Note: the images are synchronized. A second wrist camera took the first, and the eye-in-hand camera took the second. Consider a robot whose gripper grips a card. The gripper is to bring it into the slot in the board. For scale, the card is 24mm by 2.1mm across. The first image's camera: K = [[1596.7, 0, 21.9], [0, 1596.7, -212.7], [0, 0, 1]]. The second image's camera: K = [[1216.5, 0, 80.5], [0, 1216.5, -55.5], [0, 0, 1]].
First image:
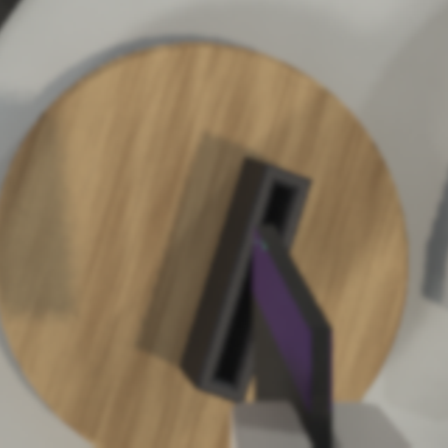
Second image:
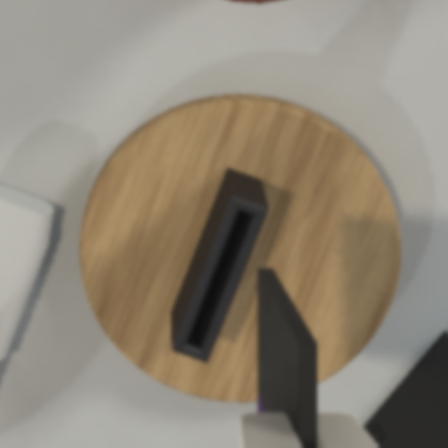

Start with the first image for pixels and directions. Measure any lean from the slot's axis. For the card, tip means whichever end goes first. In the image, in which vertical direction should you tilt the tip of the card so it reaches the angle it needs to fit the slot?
Down
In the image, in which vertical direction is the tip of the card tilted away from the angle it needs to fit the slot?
Up
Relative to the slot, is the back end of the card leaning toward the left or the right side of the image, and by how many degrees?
Toward the left side, 3 degrees
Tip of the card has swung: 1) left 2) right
2
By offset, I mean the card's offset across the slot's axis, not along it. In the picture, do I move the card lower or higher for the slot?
Move it higher in the picture.
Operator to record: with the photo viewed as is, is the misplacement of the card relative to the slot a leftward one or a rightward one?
Leftward
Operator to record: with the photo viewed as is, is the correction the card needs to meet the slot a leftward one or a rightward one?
Rightward
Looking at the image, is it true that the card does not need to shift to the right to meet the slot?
No
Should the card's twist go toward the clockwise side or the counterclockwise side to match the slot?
clockwise
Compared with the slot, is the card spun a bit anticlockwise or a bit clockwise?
anticlockwise
